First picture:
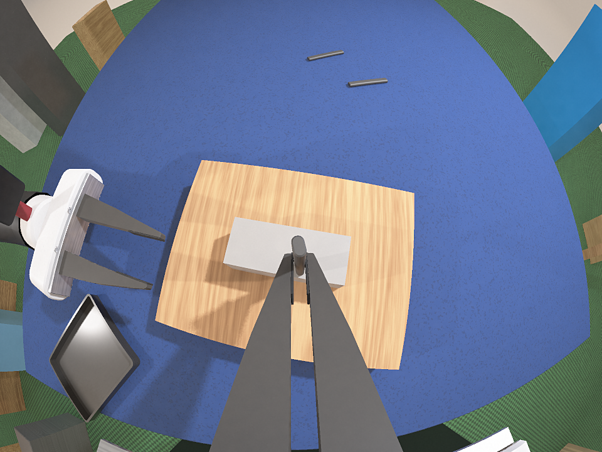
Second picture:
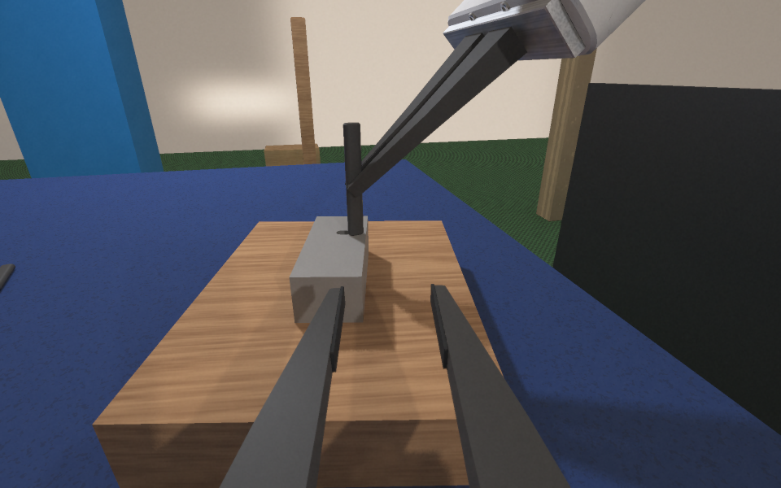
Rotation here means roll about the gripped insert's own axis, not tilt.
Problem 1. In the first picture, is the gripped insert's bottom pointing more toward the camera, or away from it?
away
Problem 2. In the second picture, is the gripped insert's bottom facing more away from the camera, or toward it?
away
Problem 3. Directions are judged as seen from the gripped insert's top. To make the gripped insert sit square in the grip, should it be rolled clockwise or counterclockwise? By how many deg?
clockwise, 12°
